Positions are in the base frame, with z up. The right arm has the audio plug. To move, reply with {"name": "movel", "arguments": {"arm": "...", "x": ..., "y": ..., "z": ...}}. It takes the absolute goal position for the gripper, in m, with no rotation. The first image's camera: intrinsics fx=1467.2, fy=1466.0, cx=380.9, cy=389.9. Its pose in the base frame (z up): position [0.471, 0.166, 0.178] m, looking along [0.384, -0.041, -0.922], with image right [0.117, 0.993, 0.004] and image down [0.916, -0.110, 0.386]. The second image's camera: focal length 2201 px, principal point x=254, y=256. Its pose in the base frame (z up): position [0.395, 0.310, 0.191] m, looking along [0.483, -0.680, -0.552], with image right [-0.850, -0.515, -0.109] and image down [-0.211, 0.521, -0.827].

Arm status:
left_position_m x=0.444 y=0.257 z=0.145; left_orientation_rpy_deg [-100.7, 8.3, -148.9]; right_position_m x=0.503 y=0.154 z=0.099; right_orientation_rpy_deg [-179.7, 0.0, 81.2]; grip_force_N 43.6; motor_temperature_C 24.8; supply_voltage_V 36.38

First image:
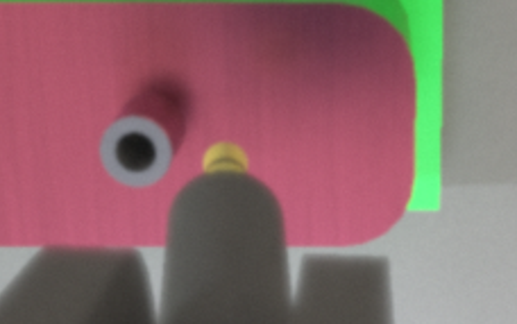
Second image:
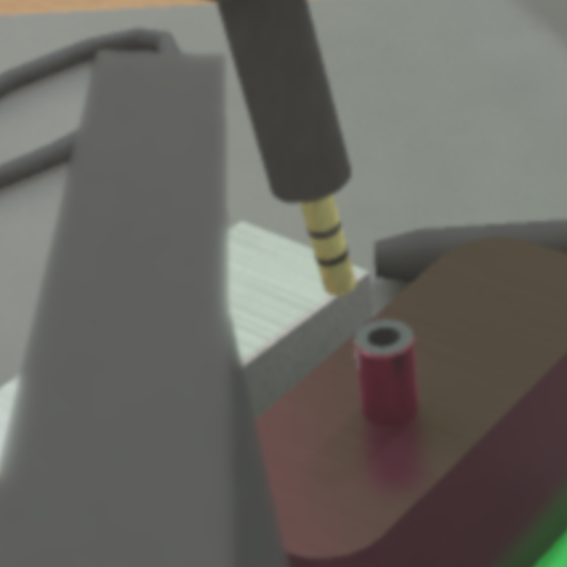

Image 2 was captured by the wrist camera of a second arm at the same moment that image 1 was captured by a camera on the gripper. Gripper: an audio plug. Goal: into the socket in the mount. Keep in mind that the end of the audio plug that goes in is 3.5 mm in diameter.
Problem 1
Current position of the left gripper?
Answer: x=0.444 y=0.257 z=0.145
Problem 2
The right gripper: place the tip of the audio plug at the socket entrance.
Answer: {"name": "movel", "arguments": {"arm": "right", "x": 0.504, "y": 0.144, "z": 0.086}}
